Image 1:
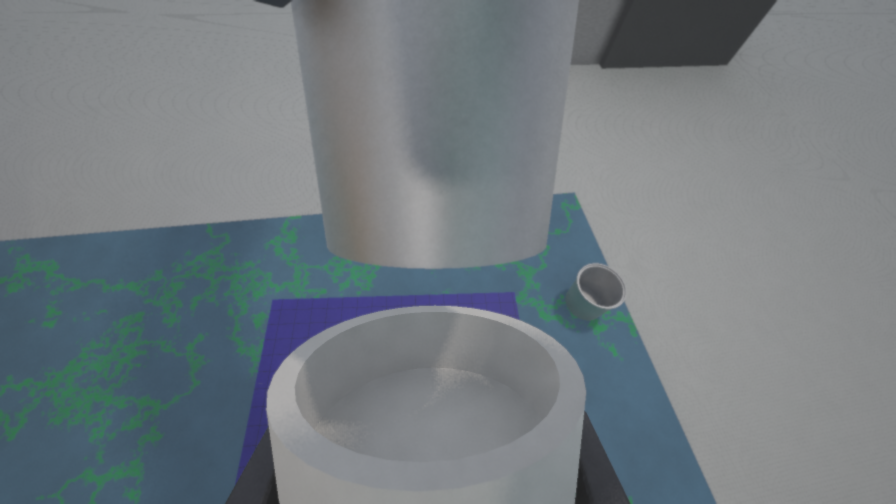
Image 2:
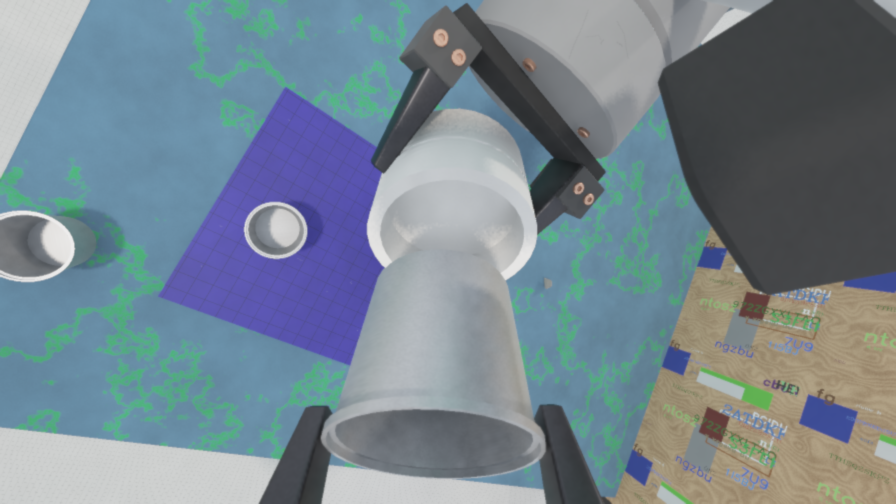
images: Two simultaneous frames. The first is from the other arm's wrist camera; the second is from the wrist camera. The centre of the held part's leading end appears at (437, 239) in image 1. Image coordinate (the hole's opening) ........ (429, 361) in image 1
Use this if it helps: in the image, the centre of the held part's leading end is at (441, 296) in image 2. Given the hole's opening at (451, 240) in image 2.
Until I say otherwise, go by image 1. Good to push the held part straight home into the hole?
Yes. It's lined up and straight, so slide it straight in.
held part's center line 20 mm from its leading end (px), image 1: (437, 134)
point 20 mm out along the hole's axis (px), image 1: (428, 271)
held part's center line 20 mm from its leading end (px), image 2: (438, 353)
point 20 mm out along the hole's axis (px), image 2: (450, 282)
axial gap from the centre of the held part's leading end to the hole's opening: 26.1 mm
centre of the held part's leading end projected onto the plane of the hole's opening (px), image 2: (445, 240)
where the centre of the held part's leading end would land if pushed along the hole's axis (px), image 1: (438, 356)
